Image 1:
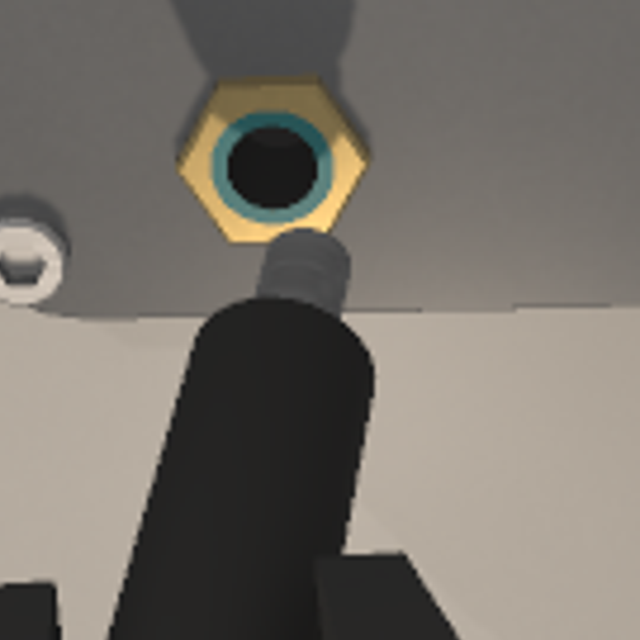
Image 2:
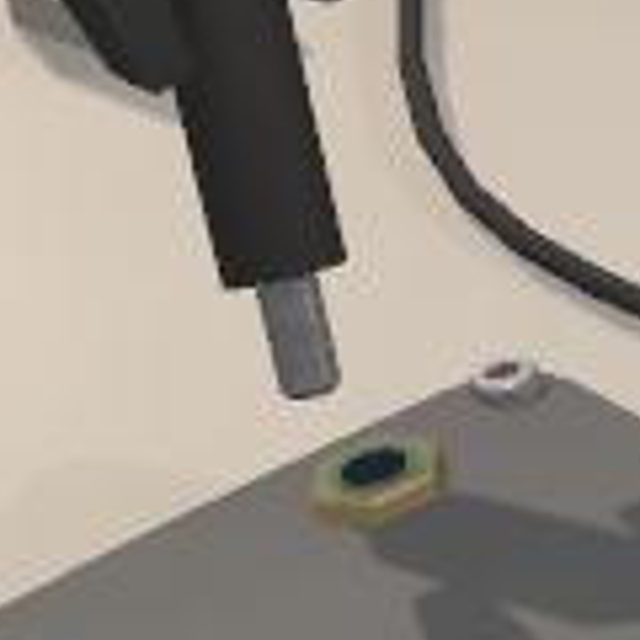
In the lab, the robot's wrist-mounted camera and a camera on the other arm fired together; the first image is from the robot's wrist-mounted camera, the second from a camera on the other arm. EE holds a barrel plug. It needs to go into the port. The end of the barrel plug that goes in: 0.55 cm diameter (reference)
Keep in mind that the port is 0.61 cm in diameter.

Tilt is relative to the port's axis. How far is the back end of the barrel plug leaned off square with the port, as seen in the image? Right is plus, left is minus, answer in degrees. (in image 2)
3.4°
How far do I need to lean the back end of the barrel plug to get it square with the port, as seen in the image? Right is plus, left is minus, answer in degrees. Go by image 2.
-3.4°
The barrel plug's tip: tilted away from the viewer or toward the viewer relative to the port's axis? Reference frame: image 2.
Toward
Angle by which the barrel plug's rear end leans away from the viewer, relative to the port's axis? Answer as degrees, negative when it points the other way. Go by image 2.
+15.3
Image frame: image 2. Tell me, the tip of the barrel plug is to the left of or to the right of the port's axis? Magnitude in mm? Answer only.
Left, 3.3 mm
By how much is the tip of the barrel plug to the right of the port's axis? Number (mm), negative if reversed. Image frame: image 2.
-3.3
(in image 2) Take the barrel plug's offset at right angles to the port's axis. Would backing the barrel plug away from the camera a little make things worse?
Yes
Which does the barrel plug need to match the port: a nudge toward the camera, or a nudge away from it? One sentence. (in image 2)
It needs a nudge toward the camera.
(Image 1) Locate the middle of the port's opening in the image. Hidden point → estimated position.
(272, 168)
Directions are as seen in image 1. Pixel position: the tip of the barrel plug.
(310, 253)
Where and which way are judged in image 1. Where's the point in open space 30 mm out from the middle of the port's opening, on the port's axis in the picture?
(253, 385)
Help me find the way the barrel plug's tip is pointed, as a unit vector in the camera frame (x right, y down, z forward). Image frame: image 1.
[0.25, -0.55, 0.80]
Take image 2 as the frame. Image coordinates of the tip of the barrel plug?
(313, 394)
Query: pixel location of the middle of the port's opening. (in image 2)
(373, 467)
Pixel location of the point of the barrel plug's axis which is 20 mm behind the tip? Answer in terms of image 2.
(261, 174)
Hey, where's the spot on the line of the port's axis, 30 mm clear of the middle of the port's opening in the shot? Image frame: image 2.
(283, 158)
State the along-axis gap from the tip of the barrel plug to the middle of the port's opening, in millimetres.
7.7 mm
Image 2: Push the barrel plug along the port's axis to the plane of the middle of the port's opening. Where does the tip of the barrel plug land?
(335, 468)
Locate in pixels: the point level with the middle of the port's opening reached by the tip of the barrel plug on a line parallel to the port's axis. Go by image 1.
(312, 204)
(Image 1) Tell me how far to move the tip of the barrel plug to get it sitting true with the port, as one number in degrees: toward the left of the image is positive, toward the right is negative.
6.7°
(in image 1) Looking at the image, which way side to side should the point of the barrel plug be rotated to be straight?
Left
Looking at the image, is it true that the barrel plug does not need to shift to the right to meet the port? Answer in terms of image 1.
Yes
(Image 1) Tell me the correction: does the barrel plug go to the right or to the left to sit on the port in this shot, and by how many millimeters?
To the left, 2.8 millimeters
